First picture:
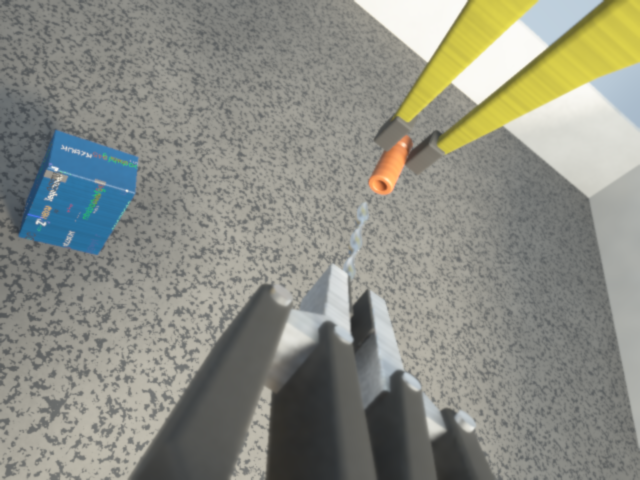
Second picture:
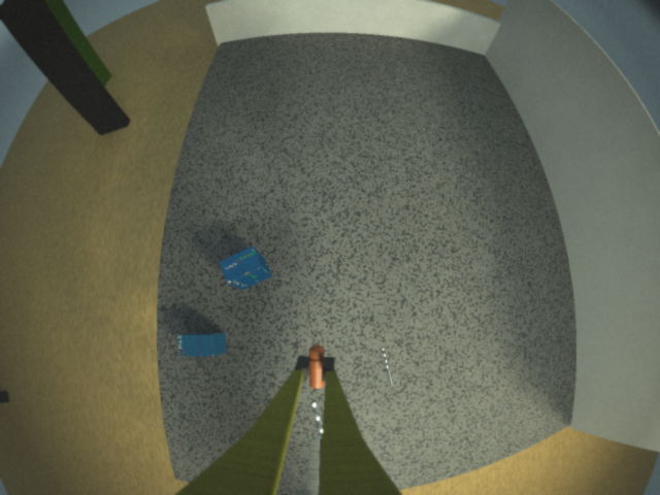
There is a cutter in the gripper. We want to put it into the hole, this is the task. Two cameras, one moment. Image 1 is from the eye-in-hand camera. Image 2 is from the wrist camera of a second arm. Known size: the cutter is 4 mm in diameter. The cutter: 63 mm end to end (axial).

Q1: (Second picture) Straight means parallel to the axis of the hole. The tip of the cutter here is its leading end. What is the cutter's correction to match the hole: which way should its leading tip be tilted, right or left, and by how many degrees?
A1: Right, 11.1 degrees
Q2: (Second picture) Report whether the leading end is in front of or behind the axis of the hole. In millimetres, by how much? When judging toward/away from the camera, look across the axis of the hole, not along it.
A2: 1 mm in front
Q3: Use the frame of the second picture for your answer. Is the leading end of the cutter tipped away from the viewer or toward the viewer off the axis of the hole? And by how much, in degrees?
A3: 0.3° toward
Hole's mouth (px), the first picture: [380, 185]
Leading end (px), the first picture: [364, 205]
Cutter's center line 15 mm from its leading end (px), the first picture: [355, 245]
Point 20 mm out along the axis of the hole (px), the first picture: [358, 229]
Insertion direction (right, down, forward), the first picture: [0.39, -0.72, 0.57]
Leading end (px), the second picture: [313, 402]
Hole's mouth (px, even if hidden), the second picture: [316, 385]
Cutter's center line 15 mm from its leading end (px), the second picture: [318, 421]
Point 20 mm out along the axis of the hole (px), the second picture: [316, 413]
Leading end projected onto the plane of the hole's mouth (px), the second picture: [313, 385]
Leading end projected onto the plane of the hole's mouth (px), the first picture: [376, 181]
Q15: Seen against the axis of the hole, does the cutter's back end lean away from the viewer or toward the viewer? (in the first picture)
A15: Away
